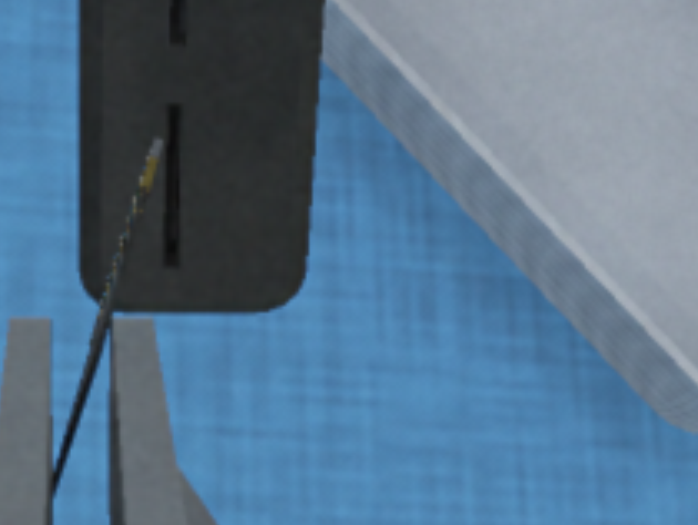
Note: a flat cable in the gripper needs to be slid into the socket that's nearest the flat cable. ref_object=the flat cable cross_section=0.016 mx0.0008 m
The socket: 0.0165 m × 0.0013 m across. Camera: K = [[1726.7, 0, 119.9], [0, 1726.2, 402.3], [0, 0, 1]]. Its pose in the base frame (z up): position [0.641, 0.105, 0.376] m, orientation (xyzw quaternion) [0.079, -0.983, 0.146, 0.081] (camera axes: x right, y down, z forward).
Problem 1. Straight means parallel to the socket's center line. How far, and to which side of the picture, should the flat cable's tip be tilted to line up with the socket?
9° to the left

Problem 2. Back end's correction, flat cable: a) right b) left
a

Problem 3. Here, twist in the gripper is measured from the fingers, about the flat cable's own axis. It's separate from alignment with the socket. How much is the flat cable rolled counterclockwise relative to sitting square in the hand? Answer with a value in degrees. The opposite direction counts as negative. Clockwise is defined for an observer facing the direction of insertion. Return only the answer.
-16

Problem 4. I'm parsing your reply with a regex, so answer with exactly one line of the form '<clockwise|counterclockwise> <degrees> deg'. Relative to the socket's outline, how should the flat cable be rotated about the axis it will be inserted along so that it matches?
counterclockwise 16 deg

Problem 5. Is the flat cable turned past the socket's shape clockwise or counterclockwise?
clockwise

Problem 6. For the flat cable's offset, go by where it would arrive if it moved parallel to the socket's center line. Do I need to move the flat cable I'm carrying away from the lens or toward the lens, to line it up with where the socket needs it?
I need to move it away from the lens.

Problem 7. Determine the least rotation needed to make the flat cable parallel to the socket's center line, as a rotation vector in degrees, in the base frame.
[5, -6, 6]

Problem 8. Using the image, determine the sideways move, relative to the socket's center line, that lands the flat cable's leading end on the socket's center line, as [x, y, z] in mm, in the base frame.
[-4.6, 0.8, -0.7]

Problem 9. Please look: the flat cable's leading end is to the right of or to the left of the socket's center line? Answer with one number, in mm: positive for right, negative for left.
-4.0

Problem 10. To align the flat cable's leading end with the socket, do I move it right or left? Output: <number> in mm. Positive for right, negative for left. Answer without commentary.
4.0

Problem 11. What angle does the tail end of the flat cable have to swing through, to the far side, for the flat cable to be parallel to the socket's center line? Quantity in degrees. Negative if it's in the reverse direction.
-2
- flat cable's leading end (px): [132, 218]
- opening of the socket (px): [172, 189]
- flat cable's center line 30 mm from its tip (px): [83, 389]
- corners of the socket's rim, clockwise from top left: [168, 106], [181, 106], [177, 268], [164, 268]
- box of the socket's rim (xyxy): [164, 106, 181, 268]
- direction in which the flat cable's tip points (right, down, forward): [0.13, -0.52, 0.85]
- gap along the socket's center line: 12.5 mm
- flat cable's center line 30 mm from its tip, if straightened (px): [146, 369]
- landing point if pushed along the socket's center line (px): [128, 169]
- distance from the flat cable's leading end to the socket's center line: 4.7 mm
